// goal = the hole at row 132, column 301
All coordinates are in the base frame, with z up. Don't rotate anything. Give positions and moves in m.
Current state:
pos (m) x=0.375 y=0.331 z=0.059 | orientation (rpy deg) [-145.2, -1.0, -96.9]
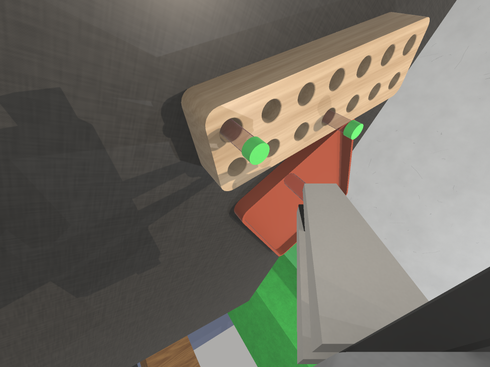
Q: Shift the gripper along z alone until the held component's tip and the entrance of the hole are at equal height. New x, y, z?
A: x=0.375 y=0.331 z=0.046
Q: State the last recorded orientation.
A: [-145.2, -1.0, -96.9]
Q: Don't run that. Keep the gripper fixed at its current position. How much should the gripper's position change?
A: x=0.000 y=0.000 z=0.000
